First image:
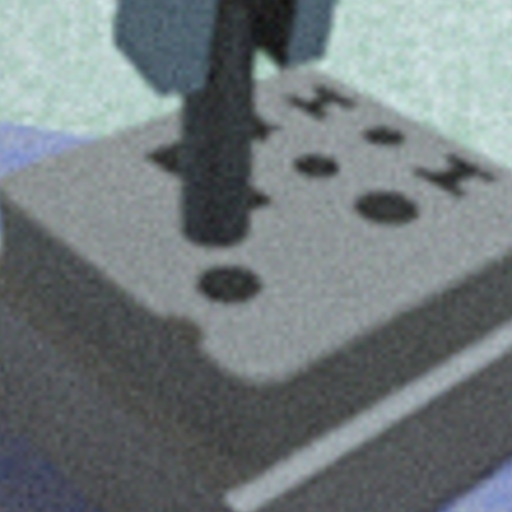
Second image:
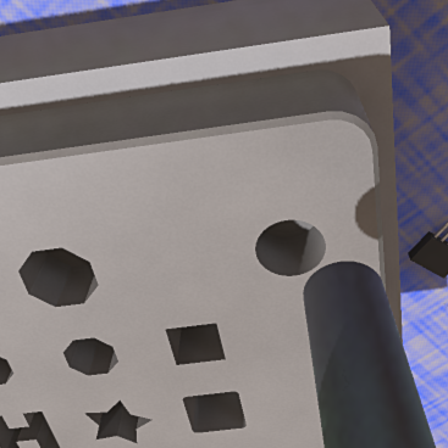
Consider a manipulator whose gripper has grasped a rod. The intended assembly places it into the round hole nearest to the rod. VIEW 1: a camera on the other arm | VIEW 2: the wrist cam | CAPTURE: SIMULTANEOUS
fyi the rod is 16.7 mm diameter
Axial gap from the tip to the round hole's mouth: 24.0 mm
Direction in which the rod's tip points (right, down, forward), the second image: [-0.03, -0.48, 0.88]
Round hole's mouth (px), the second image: (290, 248)
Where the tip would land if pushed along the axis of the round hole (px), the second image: (329, 224)
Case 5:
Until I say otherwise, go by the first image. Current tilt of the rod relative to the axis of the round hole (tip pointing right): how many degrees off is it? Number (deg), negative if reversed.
1
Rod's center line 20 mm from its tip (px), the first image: (216, 155)
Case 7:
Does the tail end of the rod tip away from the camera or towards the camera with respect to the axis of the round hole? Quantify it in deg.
1 degree towards
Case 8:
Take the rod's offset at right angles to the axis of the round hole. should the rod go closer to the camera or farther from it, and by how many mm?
farther from the camera, 11.0 mm
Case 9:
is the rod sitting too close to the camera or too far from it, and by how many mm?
too close to the camera, 11.0 mm
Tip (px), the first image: (215, 229)
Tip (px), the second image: (343, 292)
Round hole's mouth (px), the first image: (228, 284)
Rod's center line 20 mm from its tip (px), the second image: (361, 370)
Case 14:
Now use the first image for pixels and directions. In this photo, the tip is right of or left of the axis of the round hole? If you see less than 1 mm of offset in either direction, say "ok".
Left
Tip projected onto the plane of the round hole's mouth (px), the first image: (212, 310)
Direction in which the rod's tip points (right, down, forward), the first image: [-0.03, 0.77, 0.64]
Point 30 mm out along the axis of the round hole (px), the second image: (299, 340)
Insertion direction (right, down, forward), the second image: [-0.02, -0.48, 0.87]
